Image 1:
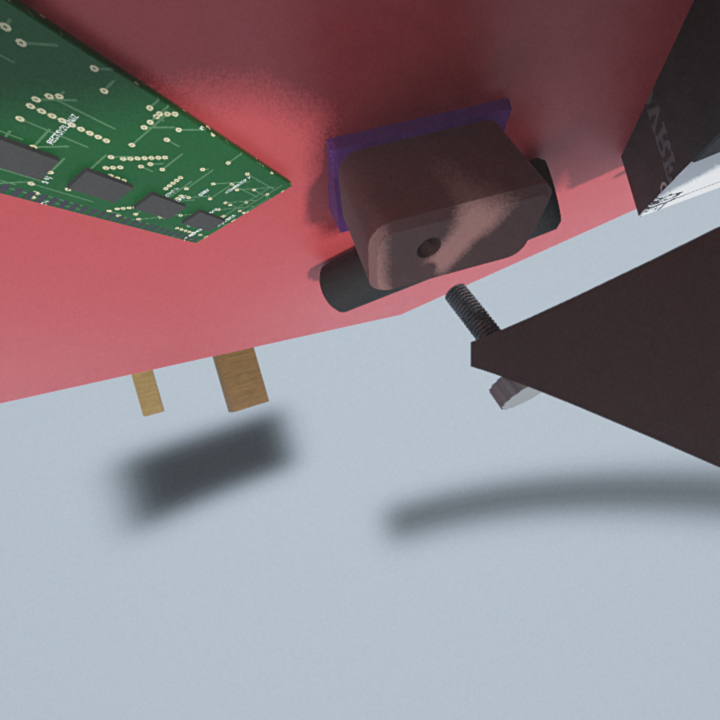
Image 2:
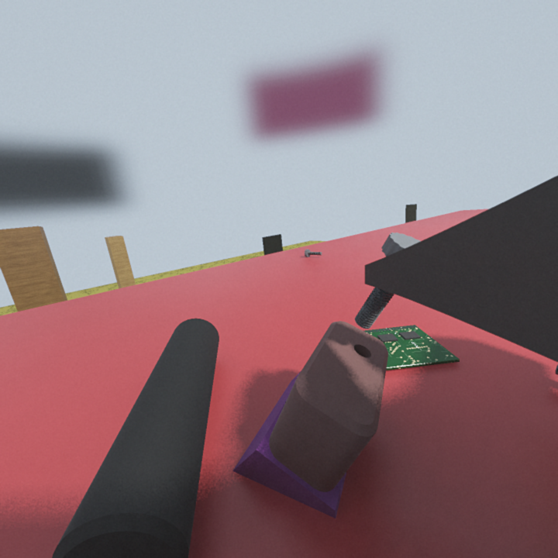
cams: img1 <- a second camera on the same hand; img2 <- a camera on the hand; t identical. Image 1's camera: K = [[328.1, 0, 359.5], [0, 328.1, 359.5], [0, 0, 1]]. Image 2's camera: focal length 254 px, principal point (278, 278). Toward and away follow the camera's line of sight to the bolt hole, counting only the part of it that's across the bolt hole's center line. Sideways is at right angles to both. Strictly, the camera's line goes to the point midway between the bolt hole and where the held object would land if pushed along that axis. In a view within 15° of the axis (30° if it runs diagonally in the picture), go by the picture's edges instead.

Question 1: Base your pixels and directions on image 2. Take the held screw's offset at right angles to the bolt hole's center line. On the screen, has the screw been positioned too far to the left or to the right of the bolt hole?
It has been positioned too far to the left.
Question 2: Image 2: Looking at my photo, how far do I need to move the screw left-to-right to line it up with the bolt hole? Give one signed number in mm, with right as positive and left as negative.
+4.4 mm
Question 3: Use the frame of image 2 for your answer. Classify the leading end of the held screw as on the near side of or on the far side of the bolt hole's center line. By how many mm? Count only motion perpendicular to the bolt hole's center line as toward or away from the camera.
Near side, 3.4 mm
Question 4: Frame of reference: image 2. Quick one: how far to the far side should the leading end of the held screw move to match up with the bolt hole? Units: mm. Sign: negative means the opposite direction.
3.4
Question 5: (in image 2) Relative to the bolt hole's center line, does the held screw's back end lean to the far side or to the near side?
Near side
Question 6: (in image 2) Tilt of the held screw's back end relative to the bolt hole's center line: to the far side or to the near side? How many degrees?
Near side, 6.6°
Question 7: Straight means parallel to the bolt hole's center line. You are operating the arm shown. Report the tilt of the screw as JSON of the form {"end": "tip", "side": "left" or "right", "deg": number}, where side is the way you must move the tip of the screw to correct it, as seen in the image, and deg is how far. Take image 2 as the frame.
{"end": "tip", "side": "right", "deg": 4.6}
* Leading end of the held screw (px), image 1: (454, 291)
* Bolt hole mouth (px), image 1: (429, 248)
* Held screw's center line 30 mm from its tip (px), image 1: (532, 391)
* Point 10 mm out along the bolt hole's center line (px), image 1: (444, 277)
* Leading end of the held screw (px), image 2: (362, 322)
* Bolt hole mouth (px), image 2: (362, 350)
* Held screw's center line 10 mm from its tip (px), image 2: (377, 300)
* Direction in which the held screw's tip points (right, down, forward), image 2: [-0.29, 0.78, 0.55]
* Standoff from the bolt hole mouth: 11.5 mm
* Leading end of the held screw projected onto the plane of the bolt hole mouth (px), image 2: (348, 348)
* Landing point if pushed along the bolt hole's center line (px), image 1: (437, 258)
